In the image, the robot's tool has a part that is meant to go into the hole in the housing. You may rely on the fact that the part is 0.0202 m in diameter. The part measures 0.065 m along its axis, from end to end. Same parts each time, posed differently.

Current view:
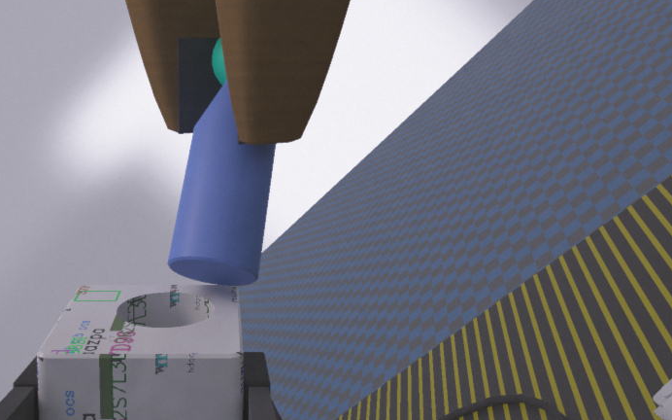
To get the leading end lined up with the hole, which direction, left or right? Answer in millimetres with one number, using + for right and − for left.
-10.0

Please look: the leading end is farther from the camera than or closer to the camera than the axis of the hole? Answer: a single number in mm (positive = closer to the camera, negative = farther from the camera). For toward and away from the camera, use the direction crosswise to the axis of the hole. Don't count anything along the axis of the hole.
-6.5

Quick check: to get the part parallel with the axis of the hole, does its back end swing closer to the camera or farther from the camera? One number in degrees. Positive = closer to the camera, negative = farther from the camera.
+32.0
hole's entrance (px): [165, 308]
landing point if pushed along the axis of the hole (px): [212, 297]
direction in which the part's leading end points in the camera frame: [-0.15, 0.89, -0.43]
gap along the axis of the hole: 5.4 mm

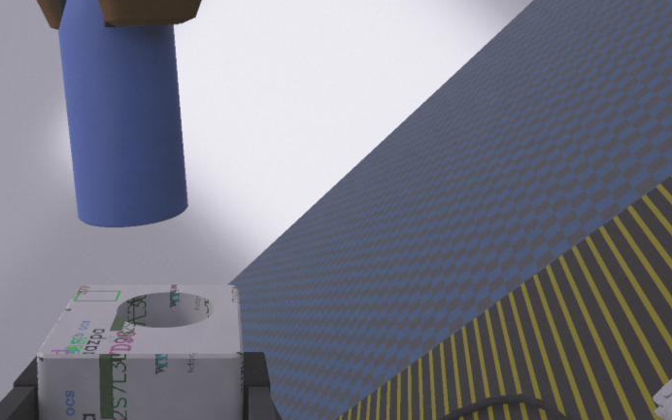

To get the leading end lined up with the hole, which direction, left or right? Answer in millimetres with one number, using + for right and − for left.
+6.0

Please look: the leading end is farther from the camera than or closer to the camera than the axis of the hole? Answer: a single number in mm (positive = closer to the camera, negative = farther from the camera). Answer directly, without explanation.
+13.9

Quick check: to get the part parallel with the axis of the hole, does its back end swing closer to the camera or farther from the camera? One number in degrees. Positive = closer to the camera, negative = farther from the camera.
-2.3
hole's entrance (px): [165, 308]
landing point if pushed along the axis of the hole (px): [135, 336]
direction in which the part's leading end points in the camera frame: [0.07, 0.99, 0.16]
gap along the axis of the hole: 23.8 mm

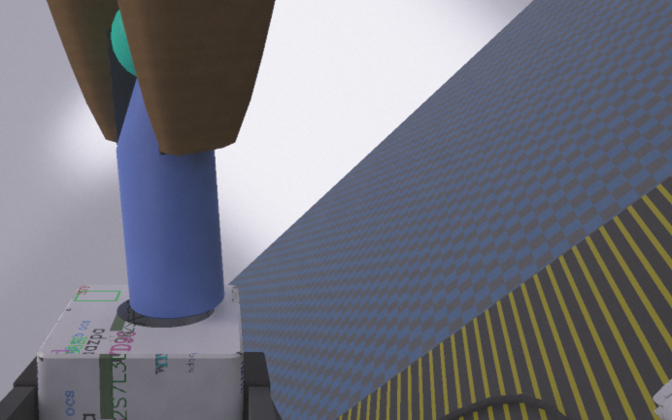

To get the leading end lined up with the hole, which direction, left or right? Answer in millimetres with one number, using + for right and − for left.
-2.5

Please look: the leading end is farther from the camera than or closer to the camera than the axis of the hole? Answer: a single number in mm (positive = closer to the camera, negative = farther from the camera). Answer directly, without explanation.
-2.5

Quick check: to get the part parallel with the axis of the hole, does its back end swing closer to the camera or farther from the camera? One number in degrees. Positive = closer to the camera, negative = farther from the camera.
-2.1
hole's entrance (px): [165, 308]
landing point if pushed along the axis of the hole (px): [177, 304]
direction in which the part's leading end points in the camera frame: [0.07, 0.99, 0.15]
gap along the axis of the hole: 0.9 mm

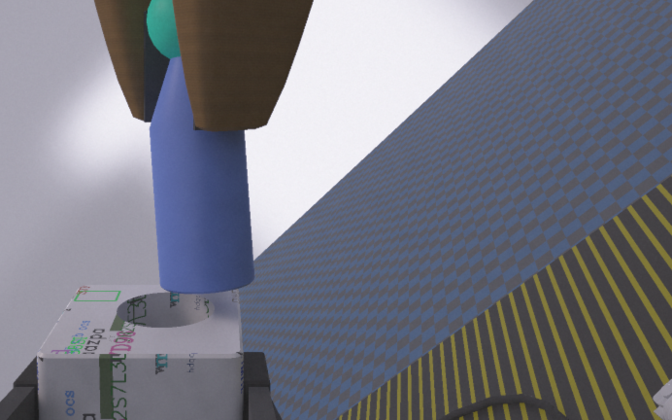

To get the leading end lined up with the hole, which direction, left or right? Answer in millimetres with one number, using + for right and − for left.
-8.8

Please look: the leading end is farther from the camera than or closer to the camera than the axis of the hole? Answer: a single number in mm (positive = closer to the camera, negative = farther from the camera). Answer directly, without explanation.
-2.3

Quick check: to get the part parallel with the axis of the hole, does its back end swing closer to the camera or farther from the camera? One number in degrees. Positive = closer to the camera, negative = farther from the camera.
+6.0
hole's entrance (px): [165, 308]
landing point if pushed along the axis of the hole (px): [207, 304]
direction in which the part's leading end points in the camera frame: [0.07, 1.00, 0.01]
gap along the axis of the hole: 4.7 mm
